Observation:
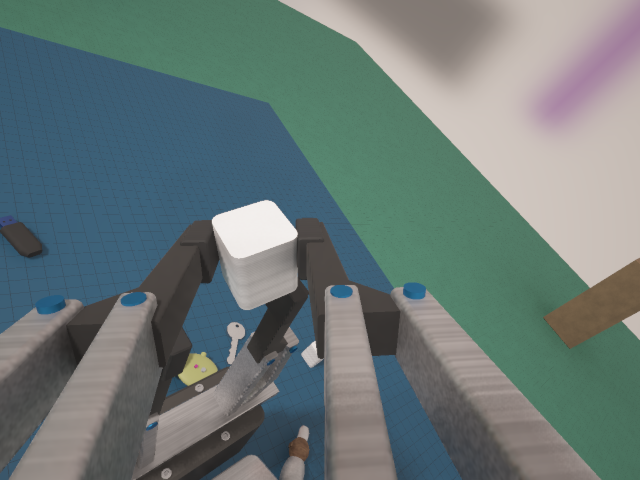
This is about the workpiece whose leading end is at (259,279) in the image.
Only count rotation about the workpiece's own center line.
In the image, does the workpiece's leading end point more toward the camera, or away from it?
away
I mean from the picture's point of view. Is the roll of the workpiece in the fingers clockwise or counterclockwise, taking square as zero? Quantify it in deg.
counterclockwise, 26°
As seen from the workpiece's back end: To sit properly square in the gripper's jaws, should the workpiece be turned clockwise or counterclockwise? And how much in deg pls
clockwise, 26°
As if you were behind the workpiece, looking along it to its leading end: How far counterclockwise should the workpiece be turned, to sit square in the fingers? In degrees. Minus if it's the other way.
-26
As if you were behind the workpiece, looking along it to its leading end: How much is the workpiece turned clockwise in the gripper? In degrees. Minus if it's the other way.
-26
